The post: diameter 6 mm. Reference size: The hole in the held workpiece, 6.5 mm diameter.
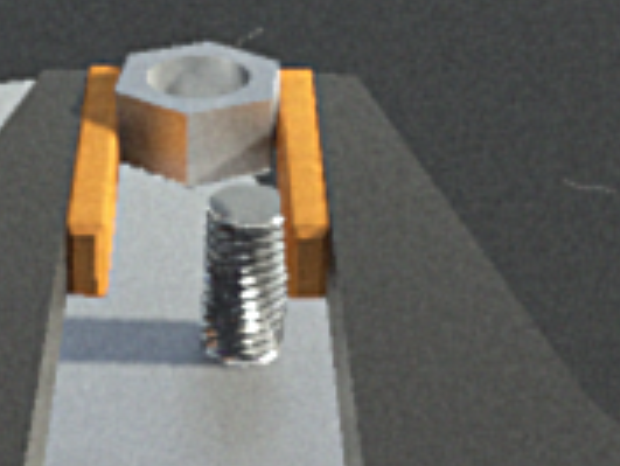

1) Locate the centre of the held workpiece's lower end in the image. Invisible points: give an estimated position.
[198, 149]
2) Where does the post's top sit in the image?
[251, 202]
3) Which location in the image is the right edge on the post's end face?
[294, 205]
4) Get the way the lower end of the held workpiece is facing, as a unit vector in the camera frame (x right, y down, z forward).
[-0.01, 0.91, 0.42]
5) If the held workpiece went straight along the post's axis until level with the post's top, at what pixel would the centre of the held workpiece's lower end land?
[194, 226]
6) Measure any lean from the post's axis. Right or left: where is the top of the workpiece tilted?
left
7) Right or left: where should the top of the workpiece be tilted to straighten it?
right
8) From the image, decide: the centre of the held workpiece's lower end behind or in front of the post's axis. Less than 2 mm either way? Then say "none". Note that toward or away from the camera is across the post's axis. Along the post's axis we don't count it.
In front
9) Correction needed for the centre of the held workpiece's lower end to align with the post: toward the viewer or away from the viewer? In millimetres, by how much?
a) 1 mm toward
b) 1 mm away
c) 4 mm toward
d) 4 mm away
d
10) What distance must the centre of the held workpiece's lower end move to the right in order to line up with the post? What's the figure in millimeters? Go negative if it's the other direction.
4
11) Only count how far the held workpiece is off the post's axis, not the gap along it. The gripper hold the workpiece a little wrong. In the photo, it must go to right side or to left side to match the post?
Right side
